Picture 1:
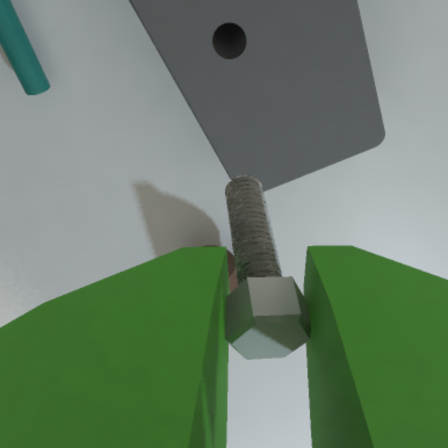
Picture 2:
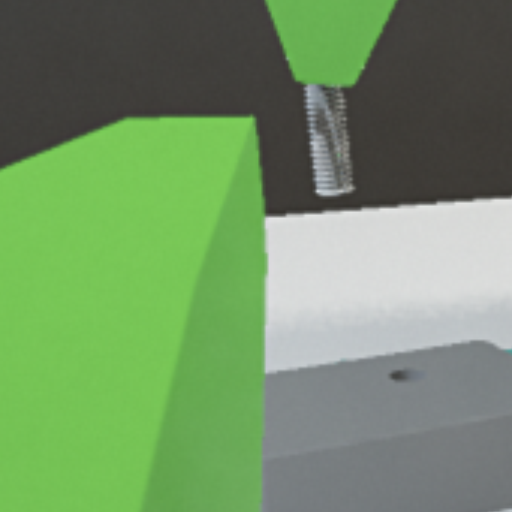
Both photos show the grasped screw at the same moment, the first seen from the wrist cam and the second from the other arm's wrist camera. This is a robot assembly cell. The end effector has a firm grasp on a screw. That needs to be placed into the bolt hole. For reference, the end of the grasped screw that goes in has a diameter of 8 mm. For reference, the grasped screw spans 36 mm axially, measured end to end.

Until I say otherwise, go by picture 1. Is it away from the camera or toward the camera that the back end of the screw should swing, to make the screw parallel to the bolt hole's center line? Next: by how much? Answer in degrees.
4° toward
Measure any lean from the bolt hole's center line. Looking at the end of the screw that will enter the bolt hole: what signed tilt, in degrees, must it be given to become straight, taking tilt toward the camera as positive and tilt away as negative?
-4°
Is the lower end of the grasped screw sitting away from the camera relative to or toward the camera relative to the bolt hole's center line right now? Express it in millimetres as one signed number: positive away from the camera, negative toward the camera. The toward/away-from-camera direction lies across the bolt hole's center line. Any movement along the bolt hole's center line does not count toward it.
13.9
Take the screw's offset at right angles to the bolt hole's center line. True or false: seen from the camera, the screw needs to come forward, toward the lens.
True
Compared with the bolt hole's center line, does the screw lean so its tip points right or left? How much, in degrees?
2° left
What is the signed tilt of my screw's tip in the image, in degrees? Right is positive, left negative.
-2°
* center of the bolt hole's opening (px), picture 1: (229, 41)
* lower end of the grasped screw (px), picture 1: (243, 189)
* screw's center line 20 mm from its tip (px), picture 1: (257, 263)
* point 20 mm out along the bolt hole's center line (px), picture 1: (234, 77)
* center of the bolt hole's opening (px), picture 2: (408, 375)
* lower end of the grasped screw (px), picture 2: (334, 190)
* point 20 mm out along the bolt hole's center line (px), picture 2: (405, 284)
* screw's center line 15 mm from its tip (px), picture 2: (327, 119)
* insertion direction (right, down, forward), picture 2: [0.03, 0.98, 0.18]
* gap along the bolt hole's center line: 40.6 mm
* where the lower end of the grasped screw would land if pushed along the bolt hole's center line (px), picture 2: (342, 377)
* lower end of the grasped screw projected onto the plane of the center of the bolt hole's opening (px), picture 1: (232, 97)
